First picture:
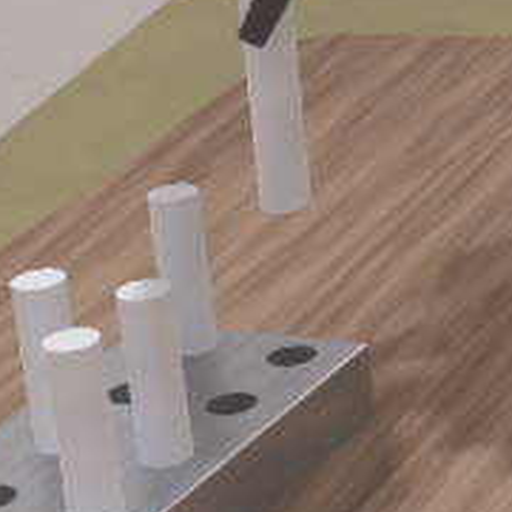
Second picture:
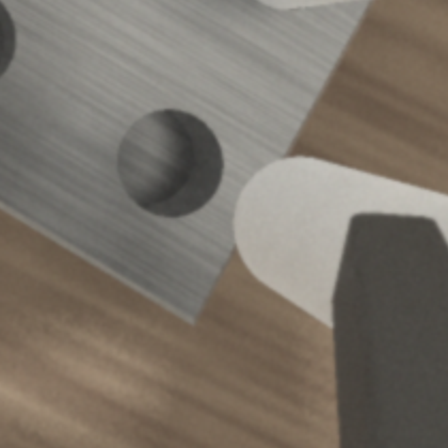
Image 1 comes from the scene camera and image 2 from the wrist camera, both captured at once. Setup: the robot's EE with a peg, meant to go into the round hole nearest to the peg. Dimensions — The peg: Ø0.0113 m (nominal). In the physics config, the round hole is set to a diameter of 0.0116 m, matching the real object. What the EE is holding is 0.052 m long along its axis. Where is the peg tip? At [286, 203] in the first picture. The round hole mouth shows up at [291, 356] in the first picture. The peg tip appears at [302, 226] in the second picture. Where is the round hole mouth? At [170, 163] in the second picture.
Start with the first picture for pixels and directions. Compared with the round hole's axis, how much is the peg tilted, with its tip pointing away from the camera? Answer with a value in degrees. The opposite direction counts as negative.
1

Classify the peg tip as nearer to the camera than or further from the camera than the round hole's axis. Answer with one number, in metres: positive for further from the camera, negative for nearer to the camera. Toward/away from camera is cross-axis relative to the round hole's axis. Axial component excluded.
0.003

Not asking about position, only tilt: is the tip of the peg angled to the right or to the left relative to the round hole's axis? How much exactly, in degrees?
left, 1°
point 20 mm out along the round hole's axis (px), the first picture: [281, 275]
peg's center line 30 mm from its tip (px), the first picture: [273, 78]
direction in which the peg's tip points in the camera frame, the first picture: [0.04, 0.95, 0.31]
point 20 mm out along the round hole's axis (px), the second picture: [214, 177]
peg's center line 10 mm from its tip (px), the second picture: [339, 243]
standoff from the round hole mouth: 0.036 m
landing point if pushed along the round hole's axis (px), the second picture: [202, 188]
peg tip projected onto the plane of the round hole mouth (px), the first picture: [303, 348]

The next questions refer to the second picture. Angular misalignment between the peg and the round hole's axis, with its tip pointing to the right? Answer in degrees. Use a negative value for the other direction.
1

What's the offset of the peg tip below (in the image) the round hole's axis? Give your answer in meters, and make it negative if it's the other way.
0.003

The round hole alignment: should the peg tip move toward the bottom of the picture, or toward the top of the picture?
up
